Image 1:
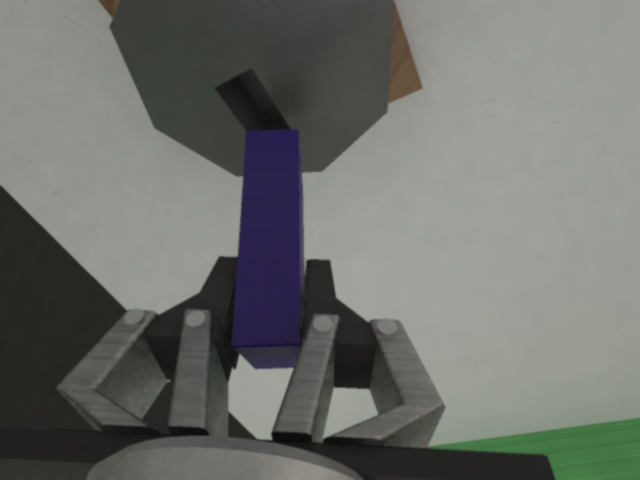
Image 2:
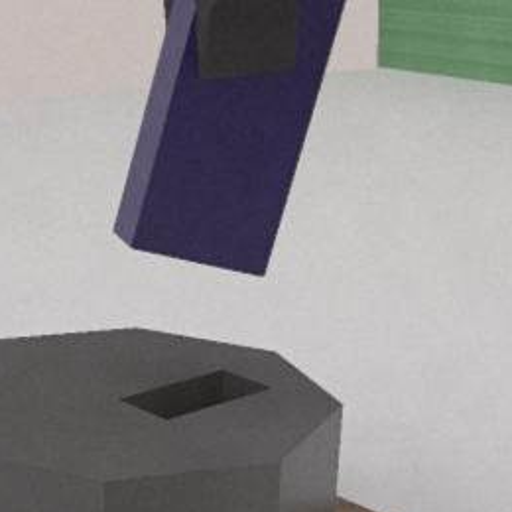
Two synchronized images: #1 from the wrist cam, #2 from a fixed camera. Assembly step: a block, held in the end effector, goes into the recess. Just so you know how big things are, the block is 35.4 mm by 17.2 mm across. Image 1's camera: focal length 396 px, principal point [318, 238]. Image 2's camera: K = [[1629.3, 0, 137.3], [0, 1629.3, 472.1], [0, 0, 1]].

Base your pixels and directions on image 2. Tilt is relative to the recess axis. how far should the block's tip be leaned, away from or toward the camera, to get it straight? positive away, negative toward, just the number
+6°
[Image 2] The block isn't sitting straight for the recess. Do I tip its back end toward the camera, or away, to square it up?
Toward
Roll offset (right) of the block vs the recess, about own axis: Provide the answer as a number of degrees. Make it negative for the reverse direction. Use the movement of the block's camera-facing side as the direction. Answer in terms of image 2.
-26
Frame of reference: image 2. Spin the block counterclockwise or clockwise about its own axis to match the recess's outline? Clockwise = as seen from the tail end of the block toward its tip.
counterclockwise
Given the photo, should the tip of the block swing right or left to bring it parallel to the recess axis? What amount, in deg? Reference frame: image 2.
right, 14 degrees
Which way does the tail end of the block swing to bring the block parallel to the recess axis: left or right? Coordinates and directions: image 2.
left
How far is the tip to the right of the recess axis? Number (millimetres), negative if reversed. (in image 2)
-3
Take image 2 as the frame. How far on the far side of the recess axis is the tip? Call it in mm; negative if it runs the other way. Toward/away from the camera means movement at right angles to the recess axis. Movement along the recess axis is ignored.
10
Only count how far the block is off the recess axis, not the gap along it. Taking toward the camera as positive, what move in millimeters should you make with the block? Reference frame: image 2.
10 mm
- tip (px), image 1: [277, 162]
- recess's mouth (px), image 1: [258, 115]
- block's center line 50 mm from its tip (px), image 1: [275, 292]
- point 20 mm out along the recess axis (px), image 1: [252, 142]
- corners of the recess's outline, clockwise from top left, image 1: [213, 87], [251, 67], [297, 139], [263, 154]
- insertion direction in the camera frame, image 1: [0.00, -0.75, 0.66]
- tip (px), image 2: [187, 255]
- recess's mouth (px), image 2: [196, 393]
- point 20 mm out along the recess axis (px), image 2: [199, 316]
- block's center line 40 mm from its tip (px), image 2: [232, 95]
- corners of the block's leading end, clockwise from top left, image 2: [114, 233], [240, 261], [261, 277], [131, 249]
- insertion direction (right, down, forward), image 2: [-0.02, 0.92, 0.39]
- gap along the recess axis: 33 mm
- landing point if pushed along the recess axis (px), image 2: [183, 379]
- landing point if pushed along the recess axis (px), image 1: [282, 114]
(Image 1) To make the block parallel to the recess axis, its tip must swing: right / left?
right
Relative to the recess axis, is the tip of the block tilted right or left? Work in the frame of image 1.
left
